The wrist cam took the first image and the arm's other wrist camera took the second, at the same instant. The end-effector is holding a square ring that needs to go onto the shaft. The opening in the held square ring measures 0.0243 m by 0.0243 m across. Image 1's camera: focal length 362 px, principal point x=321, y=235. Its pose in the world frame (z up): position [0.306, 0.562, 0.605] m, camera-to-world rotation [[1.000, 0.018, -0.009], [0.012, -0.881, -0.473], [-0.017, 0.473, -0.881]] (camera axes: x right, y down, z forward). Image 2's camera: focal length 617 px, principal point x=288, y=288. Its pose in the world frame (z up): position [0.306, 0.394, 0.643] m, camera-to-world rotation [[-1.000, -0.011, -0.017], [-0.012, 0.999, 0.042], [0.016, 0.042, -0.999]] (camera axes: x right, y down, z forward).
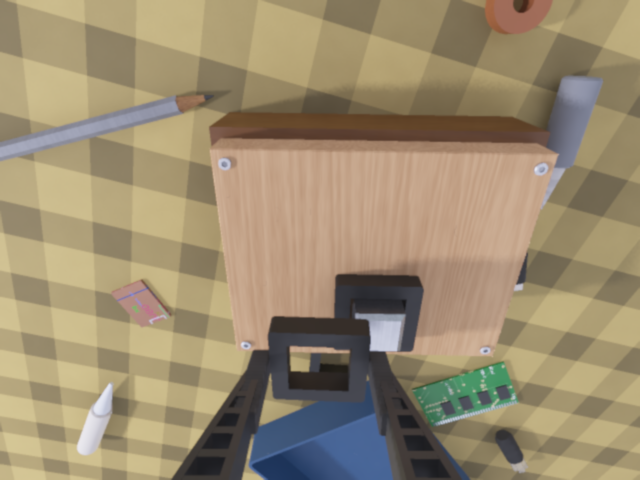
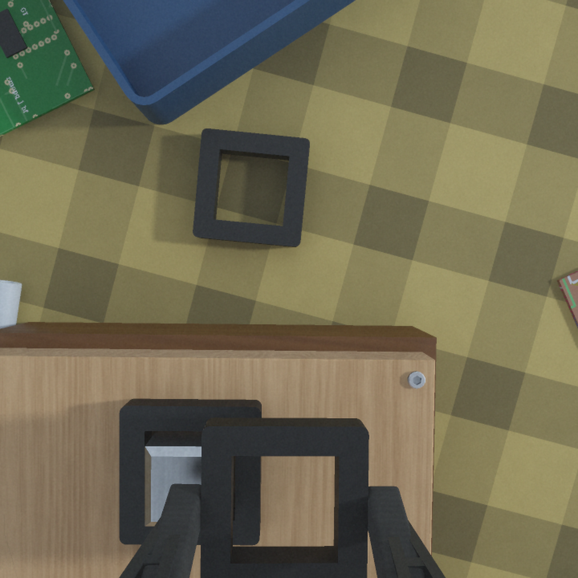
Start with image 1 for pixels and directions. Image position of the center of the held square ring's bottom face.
x=319, y=351
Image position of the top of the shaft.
x=379, y=336
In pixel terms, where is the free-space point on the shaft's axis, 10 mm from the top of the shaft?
x=382, y=354
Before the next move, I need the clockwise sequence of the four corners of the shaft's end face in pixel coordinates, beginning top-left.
x=360, y=320, x=401, y=321, x=396, y=351, x=358, y=350
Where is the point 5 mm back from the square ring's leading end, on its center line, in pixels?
x=319, y=361
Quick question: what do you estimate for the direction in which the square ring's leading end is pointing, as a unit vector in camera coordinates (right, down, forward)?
[0.03, -0.50, 0.87]
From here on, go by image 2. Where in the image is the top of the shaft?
x=184, y=489
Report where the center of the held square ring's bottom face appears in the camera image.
x=283, y=495
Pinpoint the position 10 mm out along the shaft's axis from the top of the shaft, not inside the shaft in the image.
x=177, y=504
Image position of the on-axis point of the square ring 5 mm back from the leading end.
x=284, y=503
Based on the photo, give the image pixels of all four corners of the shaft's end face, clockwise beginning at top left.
x=151, y=456, x=217, y=456, x=217, y=522, x=150, y=521
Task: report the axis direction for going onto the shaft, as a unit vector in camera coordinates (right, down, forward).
[-0.02, -0.04, 1.00]
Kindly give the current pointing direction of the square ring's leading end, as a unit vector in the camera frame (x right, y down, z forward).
[-0.03, -0.01, 1.00]
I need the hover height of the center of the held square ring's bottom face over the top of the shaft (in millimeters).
7.9
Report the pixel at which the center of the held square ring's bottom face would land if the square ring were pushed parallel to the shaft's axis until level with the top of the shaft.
x=283, y=484
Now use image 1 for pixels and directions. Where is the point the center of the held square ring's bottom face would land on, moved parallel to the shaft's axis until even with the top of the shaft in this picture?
x=320, y=337
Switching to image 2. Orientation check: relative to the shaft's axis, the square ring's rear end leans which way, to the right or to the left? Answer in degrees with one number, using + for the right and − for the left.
0.7
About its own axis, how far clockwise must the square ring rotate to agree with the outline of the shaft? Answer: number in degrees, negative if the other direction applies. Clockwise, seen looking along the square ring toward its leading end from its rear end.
0.0
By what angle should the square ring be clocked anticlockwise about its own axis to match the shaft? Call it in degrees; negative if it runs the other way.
0.0
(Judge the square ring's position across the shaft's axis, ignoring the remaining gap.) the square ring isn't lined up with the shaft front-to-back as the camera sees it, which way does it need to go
back, away from the camera
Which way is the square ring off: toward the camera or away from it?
Toward the camera, 6.2 mm.
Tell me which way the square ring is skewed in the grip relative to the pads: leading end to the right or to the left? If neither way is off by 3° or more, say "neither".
neither
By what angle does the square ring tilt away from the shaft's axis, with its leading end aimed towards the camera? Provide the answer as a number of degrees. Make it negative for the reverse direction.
-1.8
